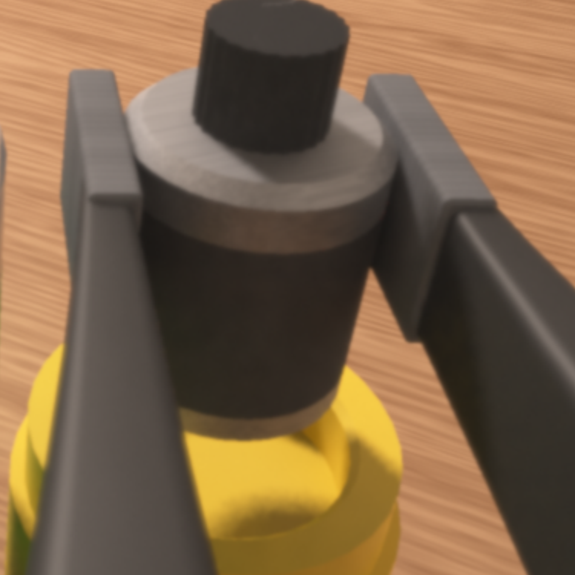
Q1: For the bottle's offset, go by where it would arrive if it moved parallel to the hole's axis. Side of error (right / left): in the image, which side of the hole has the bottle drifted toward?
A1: Left

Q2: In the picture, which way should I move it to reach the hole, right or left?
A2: right

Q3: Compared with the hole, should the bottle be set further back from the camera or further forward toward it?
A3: Further forward

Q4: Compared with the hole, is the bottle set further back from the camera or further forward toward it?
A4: Further back

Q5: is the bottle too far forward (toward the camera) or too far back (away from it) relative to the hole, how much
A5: too far back, 1.8 mm
